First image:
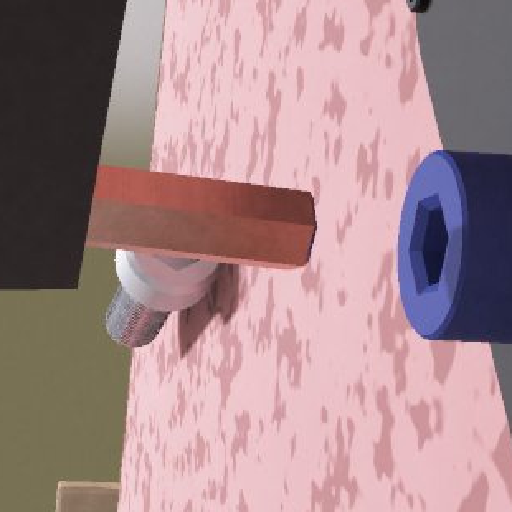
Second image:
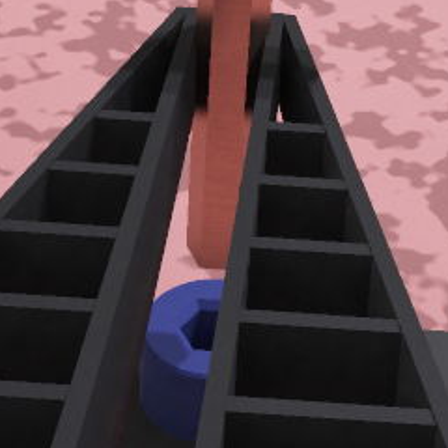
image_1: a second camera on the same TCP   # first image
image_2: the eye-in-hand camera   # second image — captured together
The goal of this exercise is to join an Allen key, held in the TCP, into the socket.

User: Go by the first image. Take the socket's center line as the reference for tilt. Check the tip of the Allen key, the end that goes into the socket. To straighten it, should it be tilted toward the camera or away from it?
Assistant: Toward the camera
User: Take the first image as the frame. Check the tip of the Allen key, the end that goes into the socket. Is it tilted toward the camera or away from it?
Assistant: Away from it
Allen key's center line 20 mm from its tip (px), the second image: [227, 121]
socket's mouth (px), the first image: [427, 244]
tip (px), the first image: [304, 232]
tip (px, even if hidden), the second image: [219, 251]
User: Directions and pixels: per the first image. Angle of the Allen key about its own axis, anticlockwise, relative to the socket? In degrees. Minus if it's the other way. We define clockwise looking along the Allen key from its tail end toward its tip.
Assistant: -1
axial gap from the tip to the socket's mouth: 12 mm
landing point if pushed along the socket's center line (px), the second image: [215, 328]
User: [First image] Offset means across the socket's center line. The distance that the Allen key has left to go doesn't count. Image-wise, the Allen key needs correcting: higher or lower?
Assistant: Lower
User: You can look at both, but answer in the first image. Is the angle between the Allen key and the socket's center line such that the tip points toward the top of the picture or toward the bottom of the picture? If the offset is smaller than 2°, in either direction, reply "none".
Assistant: down
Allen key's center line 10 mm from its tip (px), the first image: [200, 219]
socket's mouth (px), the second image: [213, 324]
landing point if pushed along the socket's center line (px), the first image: [429, 238]
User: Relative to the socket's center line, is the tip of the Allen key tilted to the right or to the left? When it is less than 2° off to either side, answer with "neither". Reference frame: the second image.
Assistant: neither
